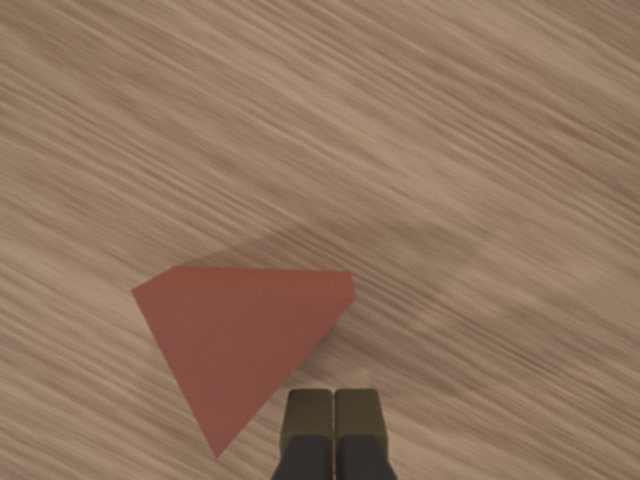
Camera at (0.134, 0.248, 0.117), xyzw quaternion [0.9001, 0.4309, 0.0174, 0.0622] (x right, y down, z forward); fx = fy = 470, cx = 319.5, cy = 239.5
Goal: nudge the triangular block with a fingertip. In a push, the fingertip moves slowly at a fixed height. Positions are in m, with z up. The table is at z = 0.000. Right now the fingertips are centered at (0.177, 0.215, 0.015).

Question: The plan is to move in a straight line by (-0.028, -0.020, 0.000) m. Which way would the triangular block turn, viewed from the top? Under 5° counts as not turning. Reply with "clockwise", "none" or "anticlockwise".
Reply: clockwise

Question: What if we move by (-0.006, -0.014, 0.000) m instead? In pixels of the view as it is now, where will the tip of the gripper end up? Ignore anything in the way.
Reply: (271, 433)

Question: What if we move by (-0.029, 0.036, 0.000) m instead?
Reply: (380, 221)
